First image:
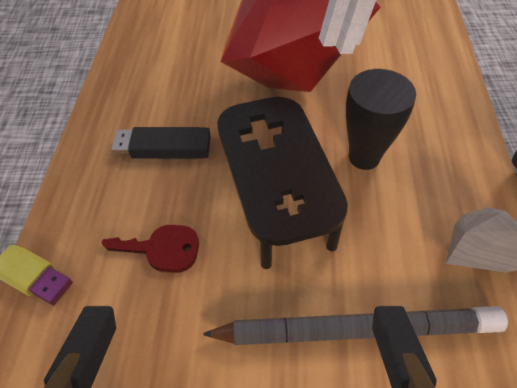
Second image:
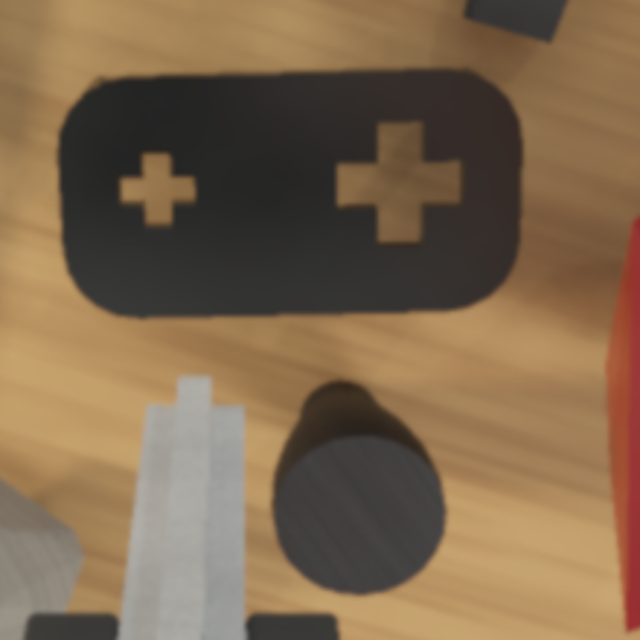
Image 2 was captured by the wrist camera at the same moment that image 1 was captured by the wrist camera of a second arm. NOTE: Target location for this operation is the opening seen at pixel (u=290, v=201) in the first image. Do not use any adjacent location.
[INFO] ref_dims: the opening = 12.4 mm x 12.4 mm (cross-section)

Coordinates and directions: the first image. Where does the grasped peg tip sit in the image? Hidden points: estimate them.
(338, 43)
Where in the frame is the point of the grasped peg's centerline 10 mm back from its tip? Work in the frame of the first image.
(348, 12)
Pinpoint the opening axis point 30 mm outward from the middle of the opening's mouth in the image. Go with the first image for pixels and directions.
(294, 153)
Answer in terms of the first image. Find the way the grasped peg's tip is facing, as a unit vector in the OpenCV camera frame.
[-0.14, 0.60, 0.79]
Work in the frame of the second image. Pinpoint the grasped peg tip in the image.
(195, 416)
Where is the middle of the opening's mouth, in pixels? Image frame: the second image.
(157, 191)
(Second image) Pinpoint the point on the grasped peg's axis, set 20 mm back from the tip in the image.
(190, 507)
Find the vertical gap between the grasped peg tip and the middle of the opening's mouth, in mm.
67.3 mm
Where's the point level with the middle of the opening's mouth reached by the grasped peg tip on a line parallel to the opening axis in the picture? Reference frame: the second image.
(206, 275)
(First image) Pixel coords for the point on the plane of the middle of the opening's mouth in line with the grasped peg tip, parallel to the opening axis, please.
(318, 178)
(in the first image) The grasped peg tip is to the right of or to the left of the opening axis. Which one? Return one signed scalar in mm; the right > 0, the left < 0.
10.3
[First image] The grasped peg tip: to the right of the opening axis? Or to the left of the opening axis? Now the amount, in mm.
right, 10.3 mm
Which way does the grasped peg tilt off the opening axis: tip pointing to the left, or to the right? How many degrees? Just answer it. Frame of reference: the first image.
left, 9 degrees
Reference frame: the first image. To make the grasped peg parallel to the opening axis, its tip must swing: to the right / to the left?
right
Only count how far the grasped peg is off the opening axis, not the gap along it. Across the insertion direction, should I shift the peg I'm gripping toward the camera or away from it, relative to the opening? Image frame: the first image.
I should shift it toward the camera.
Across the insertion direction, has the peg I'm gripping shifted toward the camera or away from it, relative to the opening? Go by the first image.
It has shifted away from the camera.
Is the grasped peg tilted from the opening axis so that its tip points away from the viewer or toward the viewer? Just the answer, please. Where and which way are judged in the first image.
toward
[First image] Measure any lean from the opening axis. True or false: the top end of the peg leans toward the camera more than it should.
False
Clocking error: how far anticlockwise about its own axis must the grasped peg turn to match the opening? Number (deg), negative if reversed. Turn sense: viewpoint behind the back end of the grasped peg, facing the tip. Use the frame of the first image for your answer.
1
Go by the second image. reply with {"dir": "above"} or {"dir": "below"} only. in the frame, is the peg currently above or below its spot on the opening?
{"dir": "below"}
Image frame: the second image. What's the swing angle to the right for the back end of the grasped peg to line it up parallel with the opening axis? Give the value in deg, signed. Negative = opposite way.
0
